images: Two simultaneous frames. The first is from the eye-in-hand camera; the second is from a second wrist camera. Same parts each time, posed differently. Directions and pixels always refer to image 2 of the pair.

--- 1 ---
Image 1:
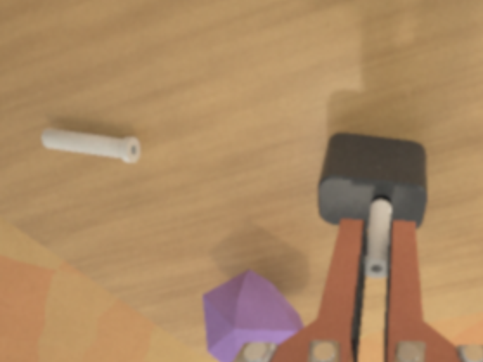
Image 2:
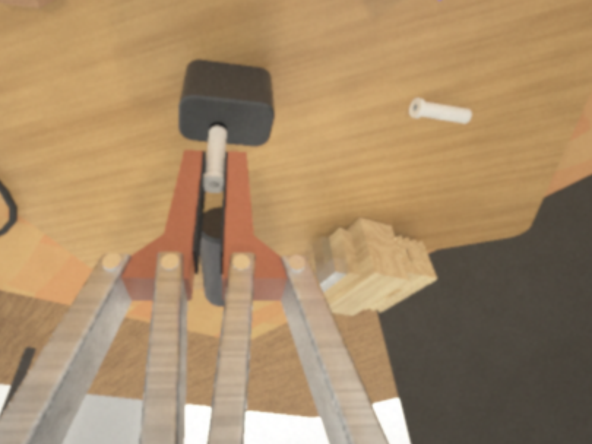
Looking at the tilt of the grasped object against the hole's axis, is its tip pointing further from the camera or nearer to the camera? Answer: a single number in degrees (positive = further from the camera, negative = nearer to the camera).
0
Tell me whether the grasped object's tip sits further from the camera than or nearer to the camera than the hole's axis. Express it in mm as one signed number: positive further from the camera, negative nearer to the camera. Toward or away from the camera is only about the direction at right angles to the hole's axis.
0.0
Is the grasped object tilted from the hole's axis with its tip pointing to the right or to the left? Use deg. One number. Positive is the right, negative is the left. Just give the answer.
0
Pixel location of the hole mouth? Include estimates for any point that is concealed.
(218, 128)
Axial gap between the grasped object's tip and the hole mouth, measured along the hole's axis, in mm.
2.9 mm

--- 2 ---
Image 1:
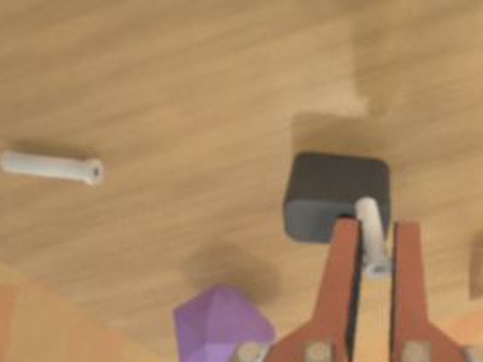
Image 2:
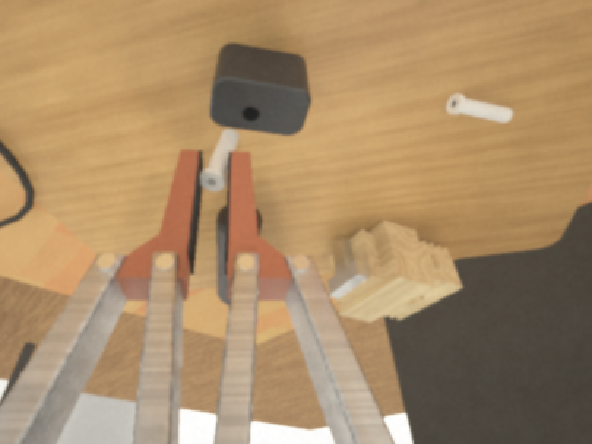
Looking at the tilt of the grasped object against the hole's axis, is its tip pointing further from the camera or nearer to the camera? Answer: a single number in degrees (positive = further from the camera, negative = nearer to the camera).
3
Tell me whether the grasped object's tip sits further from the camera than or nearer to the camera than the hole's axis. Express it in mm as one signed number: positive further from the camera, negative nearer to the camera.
9.9
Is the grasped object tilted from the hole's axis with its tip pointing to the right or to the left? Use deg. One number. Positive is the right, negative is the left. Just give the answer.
10
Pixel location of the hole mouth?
(250, 114)
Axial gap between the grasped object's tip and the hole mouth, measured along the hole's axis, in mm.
2.5 mm

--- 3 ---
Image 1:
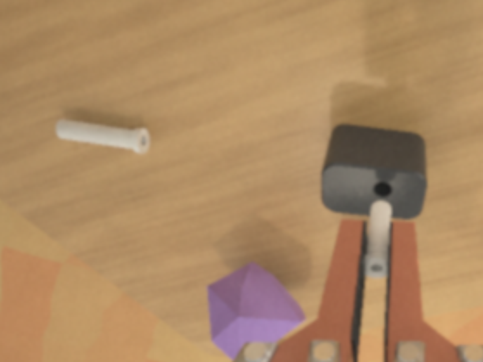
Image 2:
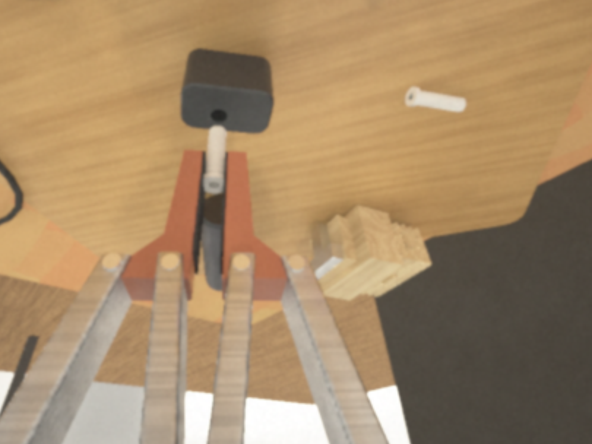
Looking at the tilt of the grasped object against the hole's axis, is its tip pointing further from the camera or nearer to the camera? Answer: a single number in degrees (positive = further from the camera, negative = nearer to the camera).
0
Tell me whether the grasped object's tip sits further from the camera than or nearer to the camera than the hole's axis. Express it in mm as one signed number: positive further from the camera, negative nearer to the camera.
-0.1
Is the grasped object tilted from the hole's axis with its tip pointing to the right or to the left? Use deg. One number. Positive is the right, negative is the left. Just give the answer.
0
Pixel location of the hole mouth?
(219, 115)
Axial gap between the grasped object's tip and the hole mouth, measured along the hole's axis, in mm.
10.4 mm

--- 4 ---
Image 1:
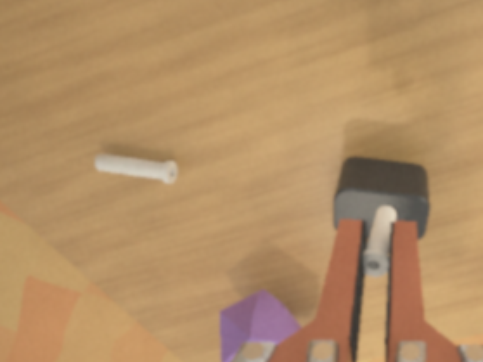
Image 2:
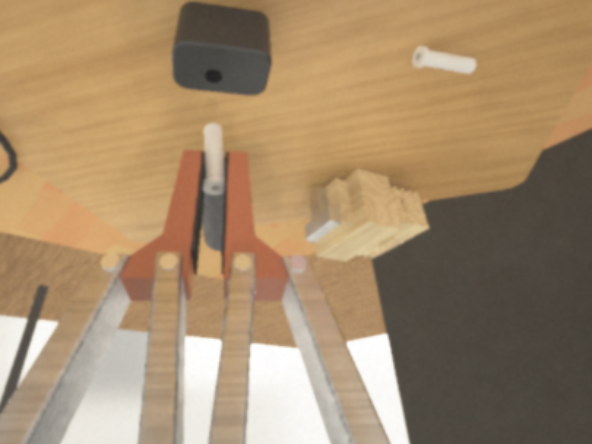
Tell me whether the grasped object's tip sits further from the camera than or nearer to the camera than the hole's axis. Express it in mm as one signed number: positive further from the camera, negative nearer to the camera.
11.6
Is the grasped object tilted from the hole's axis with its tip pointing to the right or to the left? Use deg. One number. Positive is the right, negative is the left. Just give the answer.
-6
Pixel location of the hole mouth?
(213, 76)
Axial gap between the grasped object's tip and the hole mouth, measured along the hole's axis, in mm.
17.4 mm

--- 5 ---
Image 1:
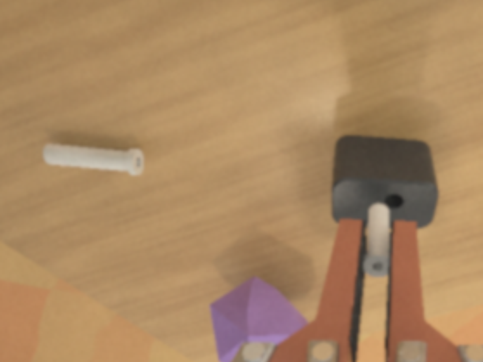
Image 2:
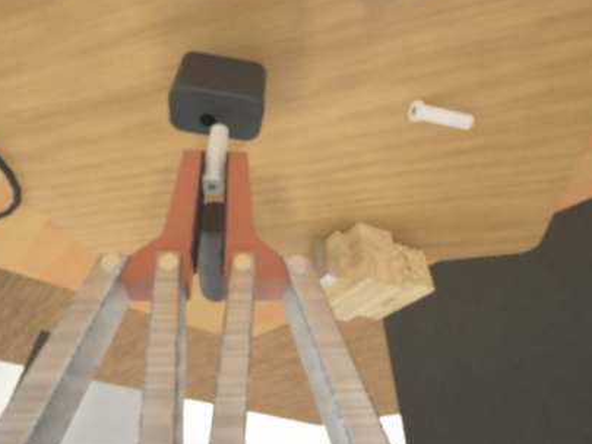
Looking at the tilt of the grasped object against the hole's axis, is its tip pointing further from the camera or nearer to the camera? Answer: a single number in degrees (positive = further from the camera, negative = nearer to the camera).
-6
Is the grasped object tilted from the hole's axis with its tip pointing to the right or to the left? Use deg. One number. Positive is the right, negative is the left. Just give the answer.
-3
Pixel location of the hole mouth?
(207, 120)
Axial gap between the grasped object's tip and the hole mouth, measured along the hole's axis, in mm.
5.4 mm
